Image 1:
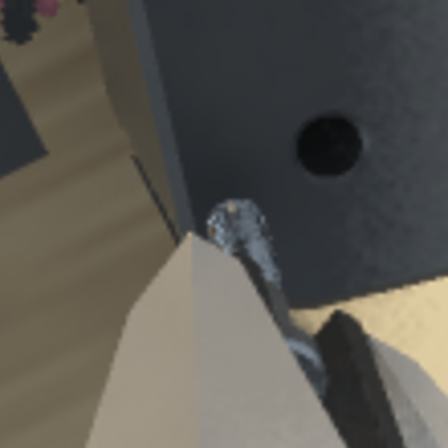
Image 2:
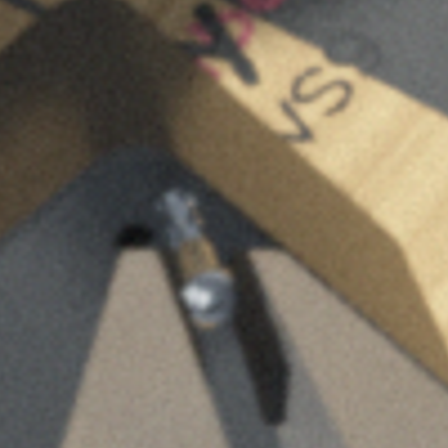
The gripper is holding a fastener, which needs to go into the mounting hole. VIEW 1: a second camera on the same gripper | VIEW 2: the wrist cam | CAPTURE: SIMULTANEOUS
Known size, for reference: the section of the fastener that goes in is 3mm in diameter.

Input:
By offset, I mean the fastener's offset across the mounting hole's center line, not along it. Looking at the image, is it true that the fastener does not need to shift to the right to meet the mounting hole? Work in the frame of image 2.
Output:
Yes
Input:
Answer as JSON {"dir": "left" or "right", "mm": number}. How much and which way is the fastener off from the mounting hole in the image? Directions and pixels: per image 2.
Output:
{"dir": "right", "mm": 4.3}
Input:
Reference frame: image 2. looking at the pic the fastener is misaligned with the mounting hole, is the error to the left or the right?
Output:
to the right
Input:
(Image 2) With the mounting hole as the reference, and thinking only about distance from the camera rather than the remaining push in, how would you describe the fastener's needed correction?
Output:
Further from the camera
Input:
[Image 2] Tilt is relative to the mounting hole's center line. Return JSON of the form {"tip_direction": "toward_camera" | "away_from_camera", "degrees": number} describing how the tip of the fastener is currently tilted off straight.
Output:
{"tip_direction": "away_from_camera", "degrees": 9.6}
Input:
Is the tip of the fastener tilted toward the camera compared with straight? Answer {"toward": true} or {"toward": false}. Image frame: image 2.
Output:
{"toward": false}
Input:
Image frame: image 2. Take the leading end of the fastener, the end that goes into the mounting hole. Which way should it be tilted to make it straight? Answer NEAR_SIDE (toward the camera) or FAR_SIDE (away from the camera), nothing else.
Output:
NEAR_SIDE
